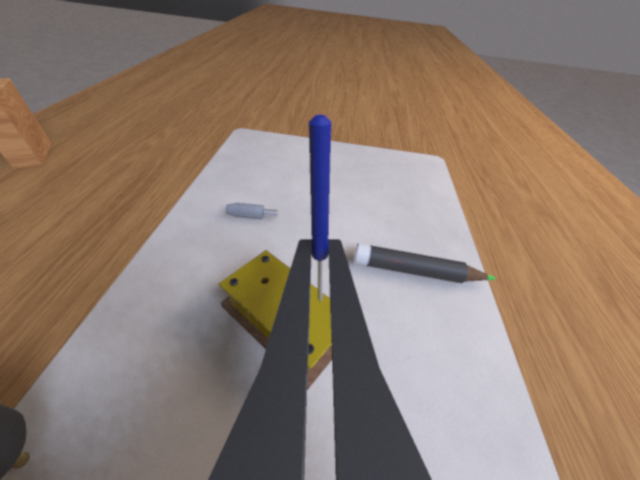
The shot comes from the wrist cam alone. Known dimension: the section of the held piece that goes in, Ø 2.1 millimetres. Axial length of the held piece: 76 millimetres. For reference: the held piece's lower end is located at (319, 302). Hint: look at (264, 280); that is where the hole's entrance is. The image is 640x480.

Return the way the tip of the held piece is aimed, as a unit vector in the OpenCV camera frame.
[0.00, 0.79, 0.62]
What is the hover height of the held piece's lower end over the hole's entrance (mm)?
13 mm
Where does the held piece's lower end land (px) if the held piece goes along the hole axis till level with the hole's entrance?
(317, 316)
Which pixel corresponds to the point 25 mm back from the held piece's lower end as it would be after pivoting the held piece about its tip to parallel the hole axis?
(325, 266)
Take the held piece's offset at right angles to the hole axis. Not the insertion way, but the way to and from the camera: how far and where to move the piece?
21 mm farther from the camera
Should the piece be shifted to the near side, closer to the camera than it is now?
No
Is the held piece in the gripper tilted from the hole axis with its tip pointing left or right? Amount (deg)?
Right, 4 degrees
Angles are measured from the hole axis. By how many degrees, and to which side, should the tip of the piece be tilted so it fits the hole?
4° to the left
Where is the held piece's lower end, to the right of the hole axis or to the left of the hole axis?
Right
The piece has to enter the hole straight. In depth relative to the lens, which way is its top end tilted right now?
Away from the lens
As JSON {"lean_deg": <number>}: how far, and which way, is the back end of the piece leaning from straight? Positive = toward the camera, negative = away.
{"lean_deg": -8}
